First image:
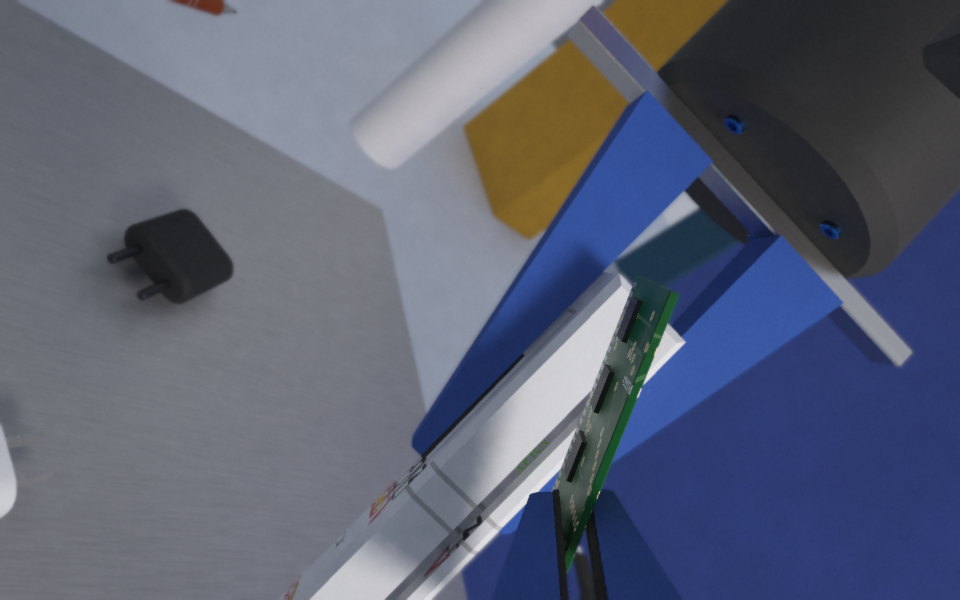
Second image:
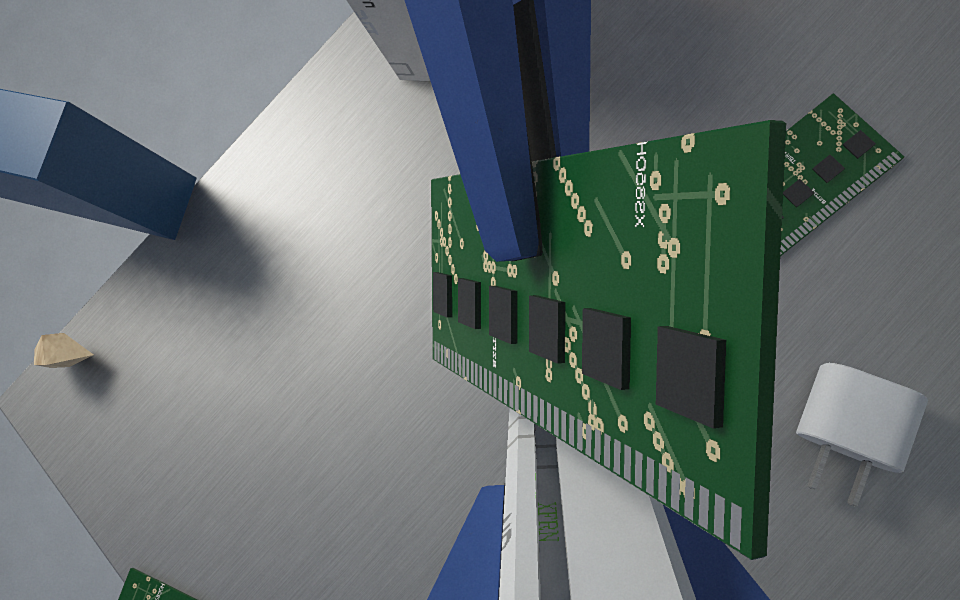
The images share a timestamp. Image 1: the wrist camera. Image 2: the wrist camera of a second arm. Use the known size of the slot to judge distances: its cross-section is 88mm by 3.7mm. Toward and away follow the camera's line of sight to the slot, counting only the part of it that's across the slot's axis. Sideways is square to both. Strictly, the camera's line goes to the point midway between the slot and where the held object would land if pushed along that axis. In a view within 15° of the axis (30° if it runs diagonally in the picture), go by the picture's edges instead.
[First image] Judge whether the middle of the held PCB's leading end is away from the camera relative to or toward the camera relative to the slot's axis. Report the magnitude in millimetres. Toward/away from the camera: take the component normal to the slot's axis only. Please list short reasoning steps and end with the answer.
The first image: leading end at (565, 467), slot at (500, 493)
The second image: leading end at (530, 418), slot at (546, 451)
Let g be the gap along the axis, d the offset away from the first image's camera, and s the offset to the right in the first image
s ≈ 15.3 mm
In the first image it looks -0.6 mm out along the axis: 0.34 g + 0.93 d - 0.13 s = -0.6
In the second image it looks 4.6 mm out along the axis: 0.89 g + 0.15 d - 0.43 s = 4.6
Solving: g = 13.1 mm, d = -3.3 mm
So: 3.3 mm toward

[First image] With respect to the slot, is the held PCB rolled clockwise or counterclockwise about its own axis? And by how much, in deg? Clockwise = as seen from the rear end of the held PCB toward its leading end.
25 deg counterclockwise

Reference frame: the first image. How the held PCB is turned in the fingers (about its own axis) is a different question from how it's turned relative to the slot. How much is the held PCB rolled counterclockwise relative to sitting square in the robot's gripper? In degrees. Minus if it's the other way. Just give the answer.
-24

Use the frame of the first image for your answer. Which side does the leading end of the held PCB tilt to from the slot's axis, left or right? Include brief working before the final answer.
Leading end at (565, 467)
30 mm back along its center line: (573, 528)
If it were straight, that would be at (601, 520)
The difference has a component of 28.5 px left
At about 5.95 px/mm, that's 28.5 / 5.95 = 4.8 mm
Its rear end leans asin(4.8 / 30) = 9° that way, so its leading end points right
So: Right
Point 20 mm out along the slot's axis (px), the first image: (511, 527)
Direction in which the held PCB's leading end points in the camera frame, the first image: [0.07, -0.09, 0.99]
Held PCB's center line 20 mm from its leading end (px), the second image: (531, 273)
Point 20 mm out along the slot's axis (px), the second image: (537, 335)
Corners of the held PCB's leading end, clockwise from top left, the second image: (435, 362), (443, 361), (748, 547), (733, 550)
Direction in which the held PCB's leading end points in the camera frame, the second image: [0.00, 0.99, 0.11]
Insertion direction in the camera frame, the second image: [0.09, 0.97, 0.24]
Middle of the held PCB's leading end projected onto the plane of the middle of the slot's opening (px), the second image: (537, 503)
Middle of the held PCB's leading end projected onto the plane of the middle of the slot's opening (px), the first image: (553, 450)

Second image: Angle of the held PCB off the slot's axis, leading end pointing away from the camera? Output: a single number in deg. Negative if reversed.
-8

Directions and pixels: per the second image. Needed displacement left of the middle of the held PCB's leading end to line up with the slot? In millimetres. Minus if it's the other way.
-1.9
